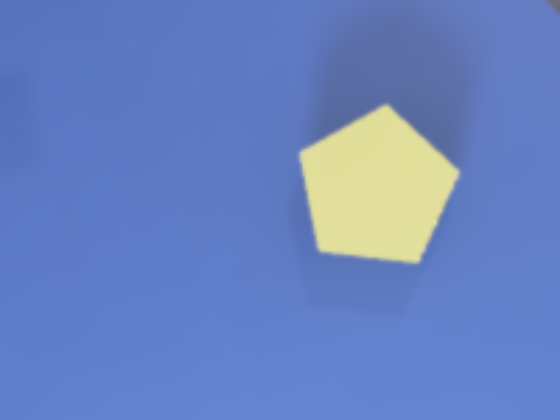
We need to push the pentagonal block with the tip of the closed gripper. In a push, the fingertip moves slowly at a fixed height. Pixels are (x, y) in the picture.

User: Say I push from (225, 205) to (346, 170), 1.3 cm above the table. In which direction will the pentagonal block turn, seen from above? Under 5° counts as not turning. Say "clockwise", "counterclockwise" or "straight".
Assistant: clockwise
